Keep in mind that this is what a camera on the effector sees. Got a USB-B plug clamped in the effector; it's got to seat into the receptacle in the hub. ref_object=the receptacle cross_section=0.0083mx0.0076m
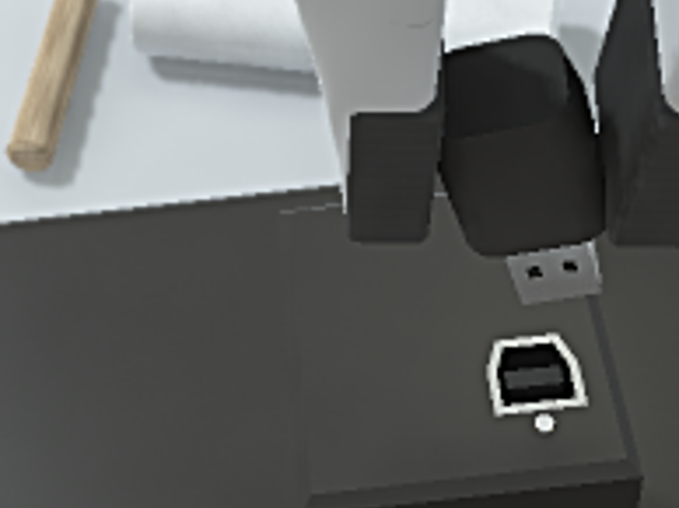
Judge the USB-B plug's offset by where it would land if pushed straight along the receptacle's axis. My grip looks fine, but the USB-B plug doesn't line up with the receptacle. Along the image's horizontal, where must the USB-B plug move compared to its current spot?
To the left of it.

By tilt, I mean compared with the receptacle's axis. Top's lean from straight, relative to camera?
4° toward the camera.

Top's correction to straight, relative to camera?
4° away from the camera.

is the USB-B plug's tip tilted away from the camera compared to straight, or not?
yes

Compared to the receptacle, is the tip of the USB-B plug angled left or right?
Right.

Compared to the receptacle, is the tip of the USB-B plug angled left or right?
Right.

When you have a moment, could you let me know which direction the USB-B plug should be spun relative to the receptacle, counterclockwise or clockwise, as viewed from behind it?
Counterclockwise

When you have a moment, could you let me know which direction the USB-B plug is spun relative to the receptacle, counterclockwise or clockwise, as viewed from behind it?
Clockwise
